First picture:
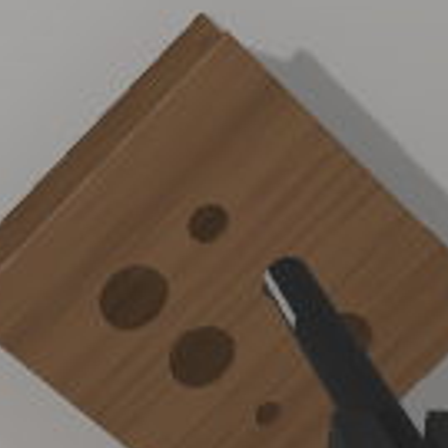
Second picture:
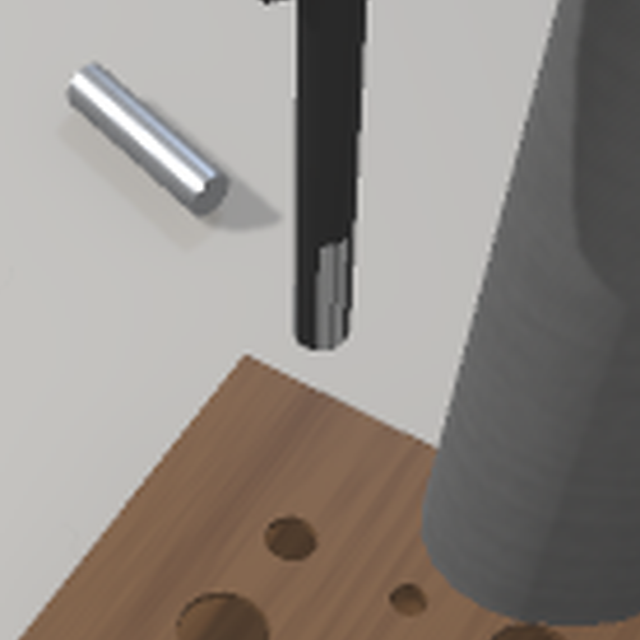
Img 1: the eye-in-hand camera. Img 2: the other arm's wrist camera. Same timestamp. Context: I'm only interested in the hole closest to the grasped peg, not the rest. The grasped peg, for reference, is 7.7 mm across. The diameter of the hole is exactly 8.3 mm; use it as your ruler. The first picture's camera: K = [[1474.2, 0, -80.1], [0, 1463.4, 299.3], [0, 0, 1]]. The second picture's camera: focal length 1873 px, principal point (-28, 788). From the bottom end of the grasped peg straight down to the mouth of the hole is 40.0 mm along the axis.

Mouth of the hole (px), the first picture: (208, 224)
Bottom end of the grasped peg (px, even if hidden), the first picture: (286, 277)
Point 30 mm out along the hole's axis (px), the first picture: (262, 283)
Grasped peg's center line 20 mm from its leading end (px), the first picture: (317, 326)
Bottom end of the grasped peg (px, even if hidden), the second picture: (321, 331)
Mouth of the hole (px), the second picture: (291, 538)
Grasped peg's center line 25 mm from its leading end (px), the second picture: (325, 195)
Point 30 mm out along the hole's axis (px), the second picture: (318, 409)
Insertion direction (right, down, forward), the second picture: [0.02, 0.48, 0.88]
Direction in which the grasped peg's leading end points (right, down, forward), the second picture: [0.14, 0.46, 0.88]
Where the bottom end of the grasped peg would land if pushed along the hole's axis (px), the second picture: (285, 511)
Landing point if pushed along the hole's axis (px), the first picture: (211, 199)
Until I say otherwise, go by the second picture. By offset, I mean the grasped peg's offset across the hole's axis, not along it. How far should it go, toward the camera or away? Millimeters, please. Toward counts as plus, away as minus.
+5 mm
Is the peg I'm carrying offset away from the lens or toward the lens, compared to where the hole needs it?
It's offset away from the lens.
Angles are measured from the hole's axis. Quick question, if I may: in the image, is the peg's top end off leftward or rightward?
It is off 6° leftward.
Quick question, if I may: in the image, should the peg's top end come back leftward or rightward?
It should come back 6° rightward.
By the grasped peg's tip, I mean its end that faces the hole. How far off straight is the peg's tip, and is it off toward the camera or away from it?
3°, away from the camera
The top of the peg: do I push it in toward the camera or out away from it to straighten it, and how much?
Out away from the camera, 3 degrees
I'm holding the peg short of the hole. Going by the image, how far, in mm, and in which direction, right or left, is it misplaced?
2 mm, left
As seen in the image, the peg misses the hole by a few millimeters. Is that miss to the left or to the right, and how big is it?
To the left, 2 mm
